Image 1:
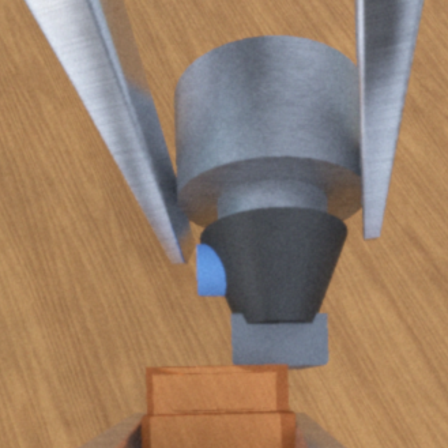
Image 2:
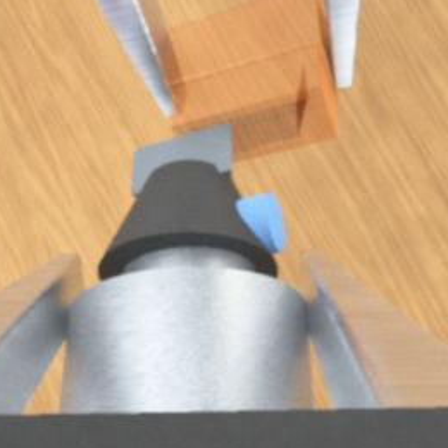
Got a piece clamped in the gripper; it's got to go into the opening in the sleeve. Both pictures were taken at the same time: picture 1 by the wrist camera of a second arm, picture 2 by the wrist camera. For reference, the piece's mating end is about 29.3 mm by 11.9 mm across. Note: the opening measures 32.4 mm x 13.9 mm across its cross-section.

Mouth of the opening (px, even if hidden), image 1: (216, 369)
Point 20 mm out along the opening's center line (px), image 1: (213, 304)
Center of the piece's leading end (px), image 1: (277, 367)
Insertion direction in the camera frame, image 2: [-0.02, -0.90, 0.43]
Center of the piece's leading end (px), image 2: (190, 147)
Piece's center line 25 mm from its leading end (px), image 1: (274, 286)

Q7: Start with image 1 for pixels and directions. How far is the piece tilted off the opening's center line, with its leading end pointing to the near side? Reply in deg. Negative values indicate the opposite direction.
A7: 0
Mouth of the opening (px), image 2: (255, 132)
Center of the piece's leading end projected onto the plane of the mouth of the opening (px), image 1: (277, 368)
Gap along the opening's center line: 0.2 mm

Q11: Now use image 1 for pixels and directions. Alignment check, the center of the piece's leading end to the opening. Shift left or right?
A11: Left
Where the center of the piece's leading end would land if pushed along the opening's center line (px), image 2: (190, 147)
